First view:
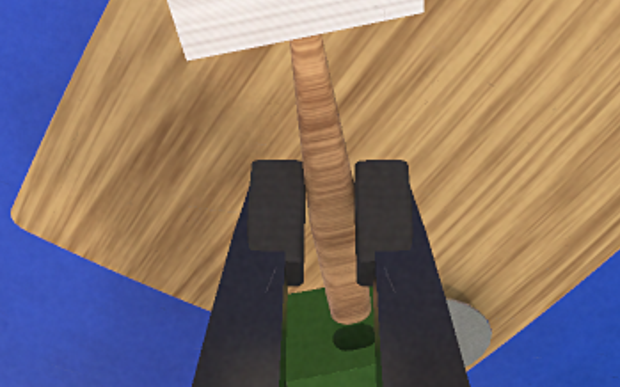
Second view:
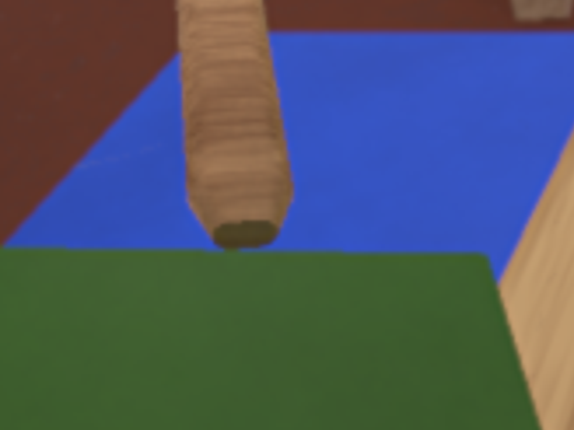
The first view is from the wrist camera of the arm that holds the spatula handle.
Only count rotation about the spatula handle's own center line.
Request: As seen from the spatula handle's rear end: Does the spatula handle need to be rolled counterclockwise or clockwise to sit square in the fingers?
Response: Clockwise

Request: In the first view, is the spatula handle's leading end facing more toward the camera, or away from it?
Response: Away

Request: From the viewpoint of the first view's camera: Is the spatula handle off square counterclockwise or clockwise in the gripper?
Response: Counterclockwise

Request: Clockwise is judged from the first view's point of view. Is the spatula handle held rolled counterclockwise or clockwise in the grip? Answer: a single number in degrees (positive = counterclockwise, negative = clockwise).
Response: 12

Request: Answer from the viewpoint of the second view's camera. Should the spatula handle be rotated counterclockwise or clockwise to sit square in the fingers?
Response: Counterclockwise
